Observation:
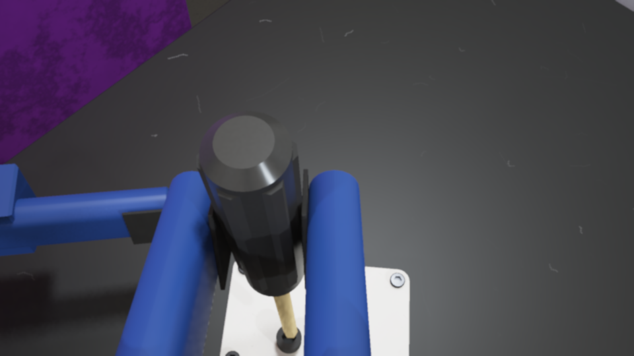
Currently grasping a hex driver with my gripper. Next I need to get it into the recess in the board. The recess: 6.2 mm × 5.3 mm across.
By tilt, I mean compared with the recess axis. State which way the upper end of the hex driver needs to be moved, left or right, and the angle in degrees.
Right, 3 degrees
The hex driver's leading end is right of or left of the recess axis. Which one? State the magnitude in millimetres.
1 mm right
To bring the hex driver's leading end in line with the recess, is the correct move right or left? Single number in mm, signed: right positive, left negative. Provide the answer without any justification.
-1
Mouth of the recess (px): (288, 336)
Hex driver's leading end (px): (290, 331)
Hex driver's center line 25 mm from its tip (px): (286, 315)
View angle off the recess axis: 12°
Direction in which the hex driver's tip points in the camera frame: [0.02, 0.46, 0.89]
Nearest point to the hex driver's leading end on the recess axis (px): (288, 332)
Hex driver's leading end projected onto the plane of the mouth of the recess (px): (290, 336)
